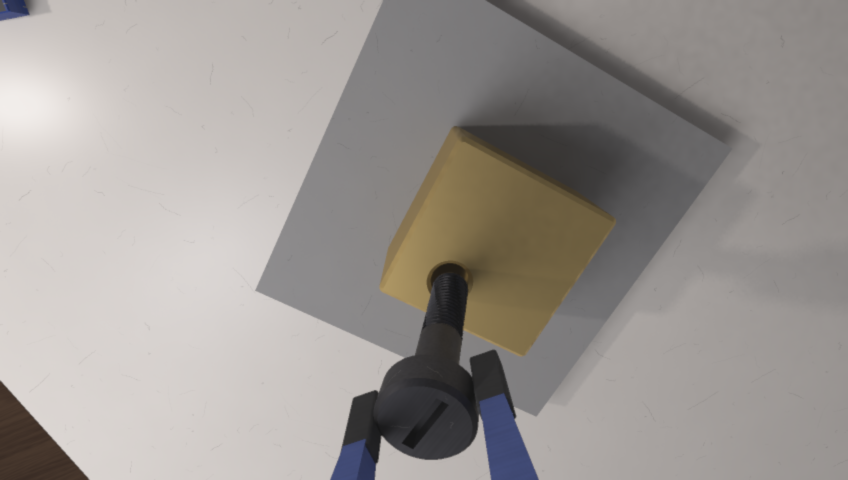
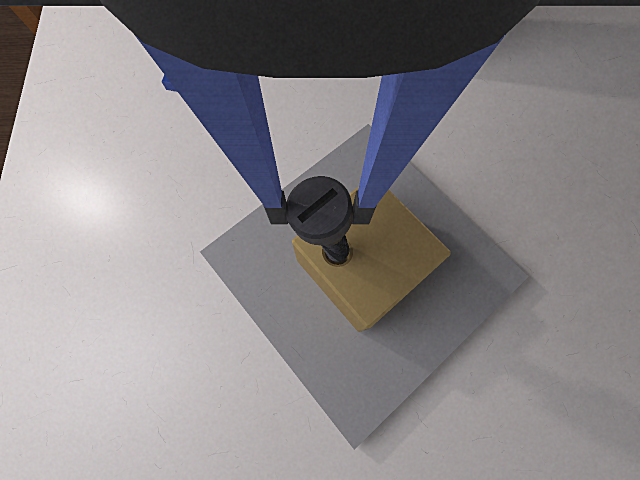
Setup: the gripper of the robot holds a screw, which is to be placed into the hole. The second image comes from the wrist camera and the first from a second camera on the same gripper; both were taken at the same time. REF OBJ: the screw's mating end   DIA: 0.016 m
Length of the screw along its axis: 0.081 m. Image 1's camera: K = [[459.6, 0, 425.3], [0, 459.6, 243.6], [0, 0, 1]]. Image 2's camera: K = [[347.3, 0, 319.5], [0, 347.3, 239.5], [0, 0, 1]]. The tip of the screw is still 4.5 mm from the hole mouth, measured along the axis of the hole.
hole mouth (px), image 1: (449, 282)
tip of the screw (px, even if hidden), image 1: (450, 287)
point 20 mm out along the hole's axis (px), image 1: (452, 302)
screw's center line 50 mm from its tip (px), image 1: (437, 356)
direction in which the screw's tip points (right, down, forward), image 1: [0.14, -0.39, 0.91]
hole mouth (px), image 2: (337, 251)
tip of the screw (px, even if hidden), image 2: (337, 250)
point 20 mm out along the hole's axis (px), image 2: (339, 243)
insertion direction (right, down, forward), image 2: [0.00, 0.30, 0.96]
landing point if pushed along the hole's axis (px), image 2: (337, 252)
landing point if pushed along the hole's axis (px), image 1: (450, 283)
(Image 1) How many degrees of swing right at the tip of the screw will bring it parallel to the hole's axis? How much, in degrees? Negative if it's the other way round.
-8.8
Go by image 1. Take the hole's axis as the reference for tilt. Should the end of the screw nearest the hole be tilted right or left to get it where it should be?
left
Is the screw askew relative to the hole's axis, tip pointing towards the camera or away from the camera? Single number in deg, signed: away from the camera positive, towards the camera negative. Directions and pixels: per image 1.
-3.2
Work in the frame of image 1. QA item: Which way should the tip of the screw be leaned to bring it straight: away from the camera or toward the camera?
The tip should be leaned 3.2° away from the camera.
